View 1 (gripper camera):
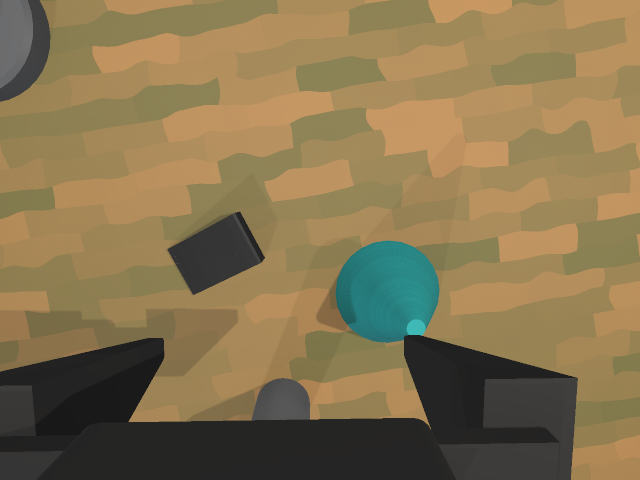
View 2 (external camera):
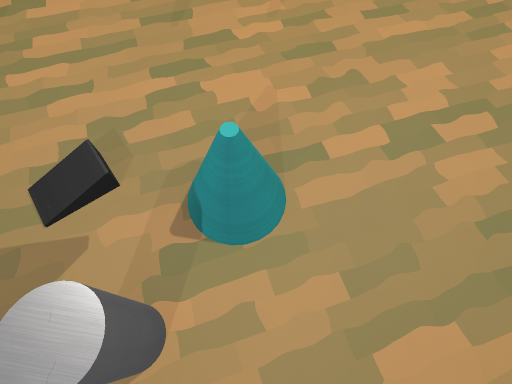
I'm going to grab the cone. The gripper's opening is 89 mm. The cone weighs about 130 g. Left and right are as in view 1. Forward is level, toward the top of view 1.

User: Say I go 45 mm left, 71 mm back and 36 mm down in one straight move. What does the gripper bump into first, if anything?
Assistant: Nothing
